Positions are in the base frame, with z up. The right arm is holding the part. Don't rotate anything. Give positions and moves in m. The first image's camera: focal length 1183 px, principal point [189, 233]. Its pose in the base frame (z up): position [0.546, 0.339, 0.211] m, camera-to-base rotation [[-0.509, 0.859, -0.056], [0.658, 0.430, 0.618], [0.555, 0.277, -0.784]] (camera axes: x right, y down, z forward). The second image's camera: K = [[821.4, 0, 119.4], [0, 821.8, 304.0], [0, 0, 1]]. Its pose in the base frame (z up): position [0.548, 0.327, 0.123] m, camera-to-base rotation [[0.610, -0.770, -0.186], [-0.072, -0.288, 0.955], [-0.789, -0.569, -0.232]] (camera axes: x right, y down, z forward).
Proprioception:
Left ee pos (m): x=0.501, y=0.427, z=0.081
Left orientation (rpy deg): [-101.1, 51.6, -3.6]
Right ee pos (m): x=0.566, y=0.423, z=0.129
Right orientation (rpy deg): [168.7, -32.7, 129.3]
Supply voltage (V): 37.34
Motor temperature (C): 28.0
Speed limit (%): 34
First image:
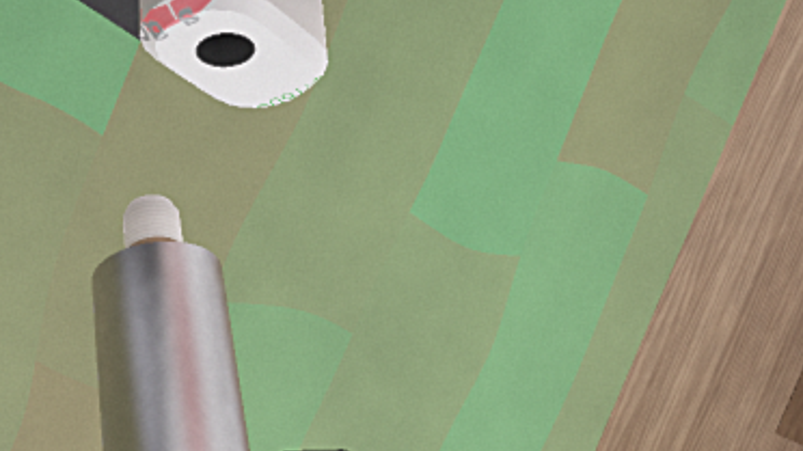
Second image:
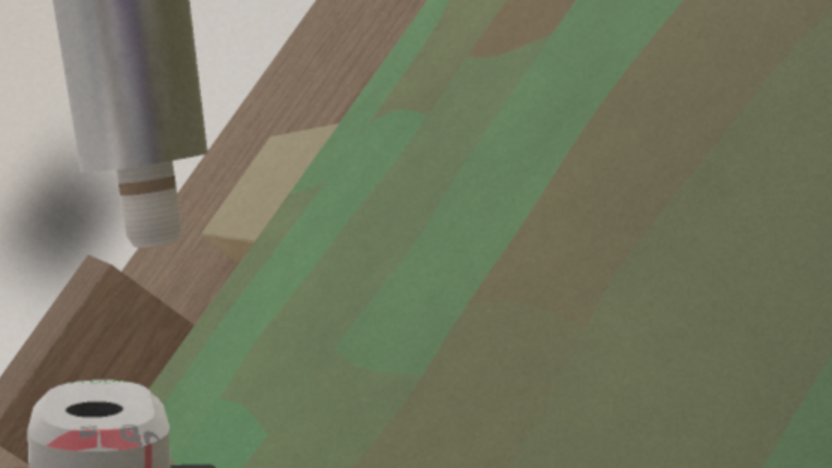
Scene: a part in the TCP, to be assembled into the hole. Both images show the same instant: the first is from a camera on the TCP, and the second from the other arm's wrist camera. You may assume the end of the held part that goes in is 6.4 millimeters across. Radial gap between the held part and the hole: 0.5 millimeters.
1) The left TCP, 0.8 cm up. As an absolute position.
x=0.501, y=0.427, z=0.089
